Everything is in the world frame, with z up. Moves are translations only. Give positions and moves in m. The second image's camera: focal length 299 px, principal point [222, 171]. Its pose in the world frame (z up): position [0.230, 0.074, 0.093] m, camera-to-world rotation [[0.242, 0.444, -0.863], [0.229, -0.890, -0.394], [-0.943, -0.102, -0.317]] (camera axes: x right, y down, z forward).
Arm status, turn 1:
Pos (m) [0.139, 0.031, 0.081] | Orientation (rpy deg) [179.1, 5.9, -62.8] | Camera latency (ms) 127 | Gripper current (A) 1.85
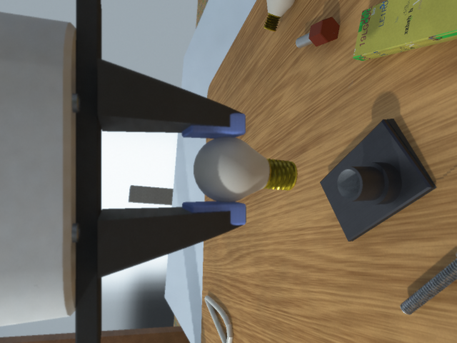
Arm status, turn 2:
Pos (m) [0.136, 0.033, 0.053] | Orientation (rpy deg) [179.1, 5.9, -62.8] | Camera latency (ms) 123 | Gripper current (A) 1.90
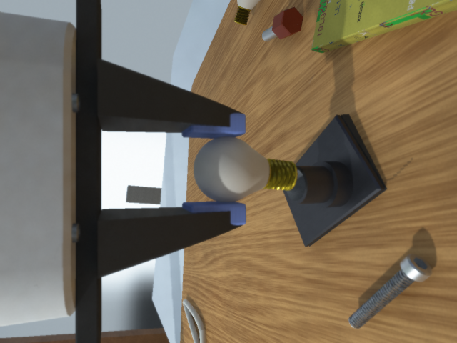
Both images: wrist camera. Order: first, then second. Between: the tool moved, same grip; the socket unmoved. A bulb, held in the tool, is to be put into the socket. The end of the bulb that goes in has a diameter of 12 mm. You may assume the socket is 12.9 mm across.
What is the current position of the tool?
[0.136, 0.033, 0.053]
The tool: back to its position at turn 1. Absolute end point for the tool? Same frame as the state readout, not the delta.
[0.139, 0.031, 0.081]
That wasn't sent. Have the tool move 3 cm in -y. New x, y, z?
[0.136, 0.003, 0.053]
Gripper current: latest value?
1.90 A
